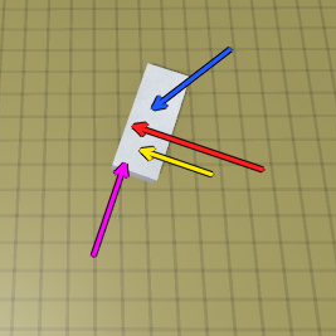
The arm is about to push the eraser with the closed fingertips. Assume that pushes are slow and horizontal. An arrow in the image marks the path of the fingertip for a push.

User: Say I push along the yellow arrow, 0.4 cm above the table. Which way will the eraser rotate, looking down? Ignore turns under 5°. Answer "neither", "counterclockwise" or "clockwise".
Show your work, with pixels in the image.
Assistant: The push goes from (211, 174) to (142, 150).
In the image, it goes mostly left.
The center of mass is at (150, 123).
The push's line passes below the center of mass.
Pushing left, below the center of mass, turns it clockwise.
Answer: clockwise
